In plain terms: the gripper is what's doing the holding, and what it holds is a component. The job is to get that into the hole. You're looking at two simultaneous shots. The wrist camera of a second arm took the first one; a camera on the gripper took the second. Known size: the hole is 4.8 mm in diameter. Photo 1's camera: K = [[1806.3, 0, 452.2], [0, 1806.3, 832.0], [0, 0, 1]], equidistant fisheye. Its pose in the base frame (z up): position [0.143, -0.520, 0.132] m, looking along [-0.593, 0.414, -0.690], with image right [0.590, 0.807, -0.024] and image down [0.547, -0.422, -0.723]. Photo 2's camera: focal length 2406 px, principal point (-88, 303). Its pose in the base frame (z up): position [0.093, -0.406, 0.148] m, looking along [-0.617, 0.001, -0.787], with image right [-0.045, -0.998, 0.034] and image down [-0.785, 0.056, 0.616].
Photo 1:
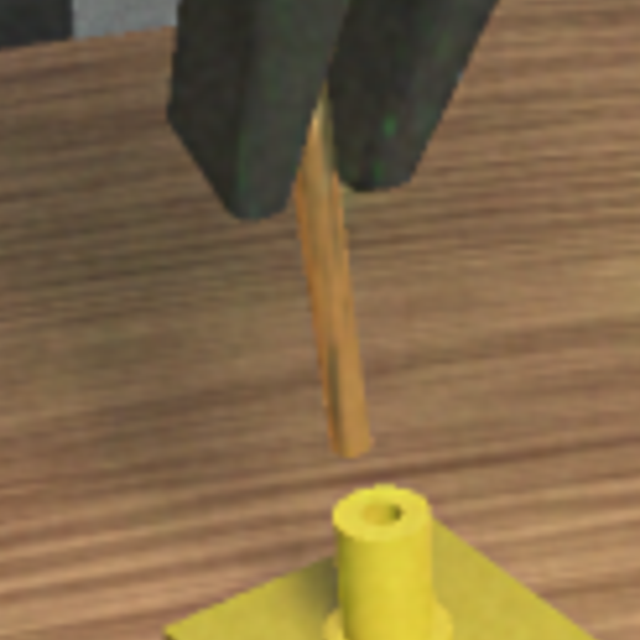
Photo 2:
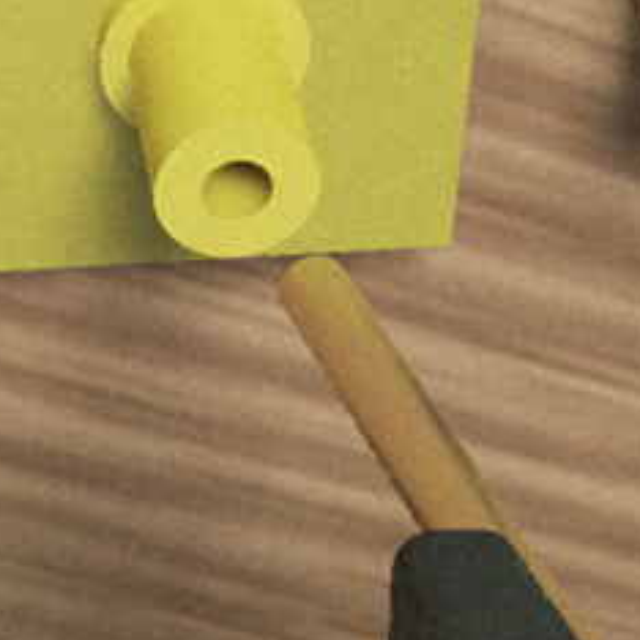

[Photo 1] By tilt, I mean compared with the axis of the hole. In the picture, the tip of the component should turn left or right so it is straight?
left
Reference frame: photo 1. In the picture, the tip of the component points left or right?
right
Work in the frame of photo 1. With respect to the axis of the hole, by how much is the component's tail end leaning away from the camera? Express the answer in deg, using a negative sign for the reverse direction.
-11
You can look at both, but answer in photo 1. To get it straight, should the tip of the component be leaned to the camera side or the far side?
Lean it 11° to the camera side.
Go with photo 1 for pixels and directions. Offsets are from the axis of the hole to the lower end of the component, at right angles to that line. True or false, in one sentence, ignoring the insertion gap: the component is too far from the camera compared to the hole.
False, it is not too far from the camera.
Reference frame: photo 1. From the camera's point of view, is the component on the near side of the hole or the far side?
The near side.
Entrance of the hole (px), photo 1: (381, 513)
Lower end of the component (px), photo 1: (350, 443)
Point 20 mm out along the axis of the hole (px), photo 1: (372, 358)
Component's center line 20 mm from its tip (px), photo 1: (331, 300)
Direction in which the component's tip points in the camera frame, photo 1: [0.06, 0.58, 0.82]
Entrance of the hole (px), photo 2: (236, 190)
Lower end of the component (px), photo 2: (312, 286)
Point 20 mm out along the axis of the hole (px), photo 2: (284, 384)
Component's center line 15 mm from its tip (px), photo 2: (393, 412)
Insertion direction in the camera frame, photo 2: [-0.03, -0.62, 0.79]
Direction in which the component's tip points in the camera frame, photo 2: [-0.17, -0.49, 0.85]
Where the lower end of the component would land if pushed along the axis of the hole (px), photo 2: (286, 191)
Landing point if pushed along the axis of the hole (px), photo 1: (355, 522)
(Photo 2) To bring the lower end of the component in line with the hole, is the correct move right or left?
Left
